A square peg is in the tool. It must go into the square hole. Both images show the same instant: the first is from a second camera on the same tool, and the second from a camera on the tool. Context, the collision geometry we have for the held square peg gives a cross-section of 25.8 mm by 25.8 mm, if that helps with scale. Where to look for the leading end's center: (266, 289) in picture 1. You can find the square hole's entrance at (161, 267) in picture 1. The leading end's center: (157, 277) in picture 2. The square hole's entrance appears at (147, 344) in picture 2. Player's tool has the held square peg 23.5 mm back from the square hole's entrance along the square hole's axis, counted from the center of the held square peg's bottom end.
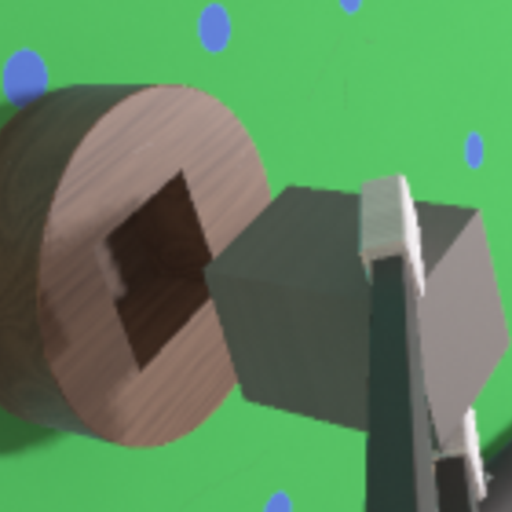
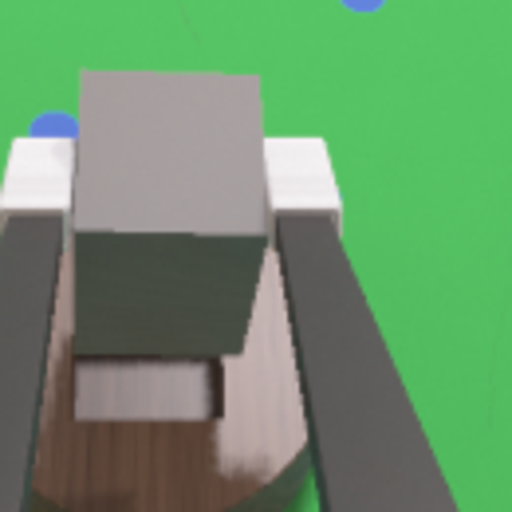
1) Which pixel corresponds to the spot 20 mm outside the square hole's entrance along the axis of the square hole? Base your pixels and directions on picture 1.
(247, 278)
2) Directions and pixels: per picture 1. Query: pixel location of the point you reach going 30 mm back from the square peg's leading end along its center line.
(419, 318)
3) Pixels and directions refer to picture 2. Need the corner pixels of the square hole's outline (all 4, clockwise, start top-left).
(74, 275), (220, 275), (225, 419), (67, 419)
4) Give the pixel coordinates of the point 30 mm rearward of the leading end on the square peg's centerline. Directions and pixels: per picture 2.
(168, 176)
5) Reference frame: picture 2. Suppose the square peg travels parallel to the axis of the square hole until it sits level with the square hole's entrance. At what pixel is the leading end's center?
(157, 343)
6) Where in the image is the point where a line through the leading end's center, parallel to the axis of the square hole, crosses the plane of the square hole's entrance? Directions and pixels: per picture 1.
(165, 276)
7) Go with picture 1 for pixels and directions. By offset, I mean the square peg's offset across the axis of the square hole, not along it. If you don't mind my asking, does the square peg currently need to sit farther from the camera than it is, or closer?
closer
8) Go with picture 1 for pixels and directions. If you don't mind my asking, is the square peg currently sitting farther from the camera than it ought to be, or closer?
farther
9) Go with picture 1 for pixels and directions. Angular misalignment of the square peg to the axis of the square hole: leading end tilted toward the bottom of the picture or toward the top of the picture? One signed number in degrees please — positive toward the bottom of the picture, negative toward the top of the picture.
-3
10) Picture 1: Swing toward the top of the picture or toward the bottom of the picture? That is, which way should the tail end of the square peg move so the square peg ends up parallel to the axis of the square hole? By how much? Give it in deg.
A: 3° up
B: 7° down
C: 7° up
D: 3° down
A
